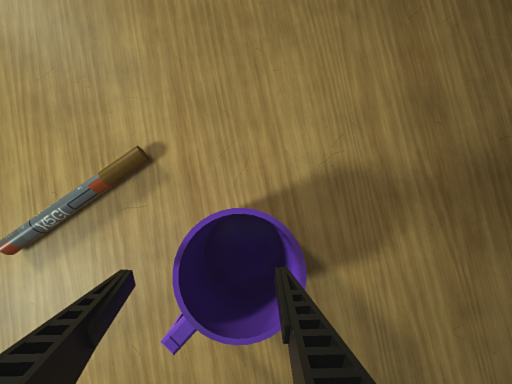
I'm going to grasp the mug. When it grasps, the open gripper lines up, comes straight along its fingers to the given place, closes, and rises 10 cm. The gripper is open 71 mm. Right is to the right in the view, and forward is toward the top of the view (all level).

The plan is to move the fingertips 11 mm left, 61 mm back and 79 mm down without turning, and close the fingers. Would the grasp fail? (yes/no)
yes
